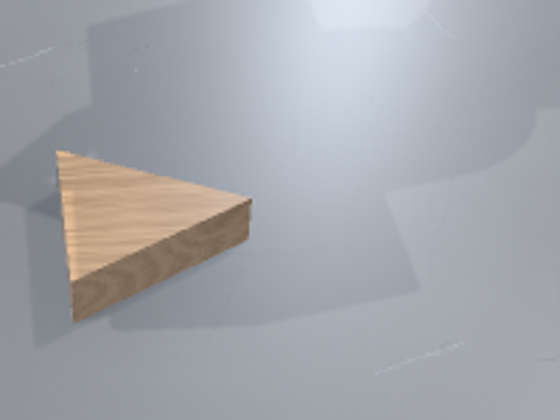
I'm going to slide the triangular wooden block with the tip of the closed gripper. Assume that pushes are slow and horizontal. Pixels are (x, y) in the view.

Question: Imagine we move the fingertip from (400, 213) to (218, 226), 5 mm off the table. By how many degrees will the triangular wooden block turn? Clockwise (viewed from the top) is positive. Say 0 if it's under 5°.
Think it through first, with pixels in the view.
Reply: In the view, it goes mostly left.
The center of mass is at (126, 228). Projected to the push's height, it's at (126, 233).
The push's line passes through the center of mass.
Pushing left, through the center of mass, slides it with almost no turn.
Answer: 0
